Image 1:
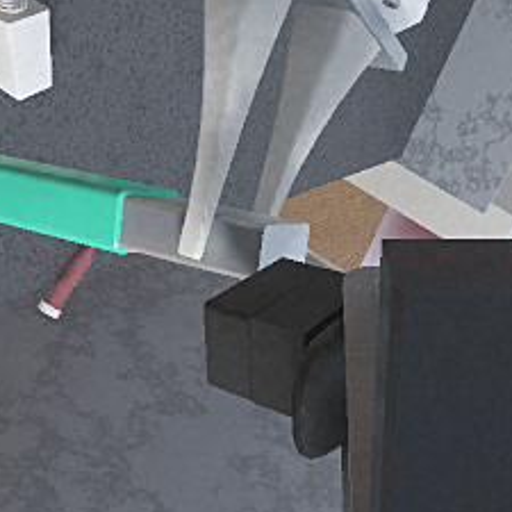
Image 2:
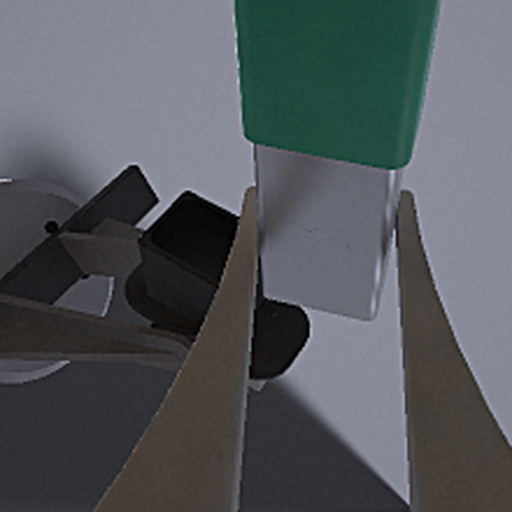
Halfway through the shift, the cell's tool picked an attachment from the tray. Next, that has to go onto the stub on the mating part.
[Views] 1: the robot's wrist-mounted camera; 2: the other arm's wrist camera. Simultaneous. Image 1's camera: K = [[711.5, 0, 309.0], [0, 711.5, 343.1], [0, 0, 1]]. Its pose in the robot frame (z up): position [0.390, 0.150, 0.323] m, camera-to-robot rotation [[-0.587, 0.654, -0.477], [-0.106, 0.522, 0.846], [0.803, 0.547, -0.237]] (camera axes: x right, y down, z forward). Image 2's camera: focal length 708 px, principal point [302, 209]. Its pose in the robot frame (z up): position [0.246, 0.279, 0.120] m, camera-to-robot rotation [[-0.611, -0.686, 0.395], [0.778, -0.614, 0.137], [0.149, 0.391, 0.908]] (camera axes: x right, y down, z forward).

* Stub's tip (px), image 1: [284, 252]
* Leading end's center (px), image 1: [247, 318]
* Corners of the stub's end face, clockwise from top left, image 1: [264, 225], [310, 223], [302, 276], [256, 284]
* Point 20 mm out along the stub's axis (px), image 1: [354, 268]
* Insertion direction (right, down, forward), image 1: [-0.88, -0.25, 0.41]
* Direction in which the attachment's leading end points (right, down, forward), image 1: [-0.85, -0.27, 0.45]
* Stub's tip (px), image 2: [325, 281]
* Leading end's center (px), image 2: [210, 240]
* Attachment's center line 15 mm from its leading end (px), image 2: [213, 276]
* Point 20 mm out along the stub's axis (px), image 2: [322, 332]
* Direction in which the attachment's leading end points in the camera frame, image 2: [0.05, -0.64, -0.77]
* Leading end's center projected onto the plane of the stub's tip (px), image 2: [206, 213]
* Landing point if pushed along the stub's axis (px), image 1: [211, 308]
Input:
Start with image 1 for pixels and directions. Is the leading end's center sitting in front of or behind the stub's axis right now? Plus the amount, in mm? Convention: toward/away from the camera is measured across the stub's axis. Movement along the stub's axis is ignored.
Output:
27 mm in front
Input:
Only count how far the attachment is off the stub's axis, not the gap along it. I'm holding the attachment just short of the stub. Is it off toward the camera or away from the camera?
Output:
It's off toward the camera.
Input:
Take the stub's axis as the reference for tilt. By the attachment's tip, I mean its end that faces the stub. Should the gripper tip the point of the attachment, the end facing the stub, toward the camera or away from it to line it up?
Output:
Toward the camera
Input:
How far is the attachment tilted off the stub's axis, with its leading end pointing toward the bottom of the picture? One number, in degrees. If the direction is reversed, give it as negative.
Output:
-1
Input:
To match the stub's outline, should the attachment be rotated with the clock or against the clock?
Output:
with
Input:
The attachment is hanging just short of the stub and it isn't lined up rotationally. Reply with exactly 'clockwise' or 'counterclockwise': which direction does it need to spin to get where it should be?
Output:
clockwise
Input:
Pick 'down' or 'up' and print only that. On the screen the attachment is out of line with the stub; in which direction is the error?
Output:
down
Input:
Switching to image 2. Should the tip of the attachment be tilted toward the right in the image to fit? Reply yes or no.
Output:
no
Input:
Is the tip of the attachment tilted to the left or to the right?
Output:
The tip is tilted to the right.
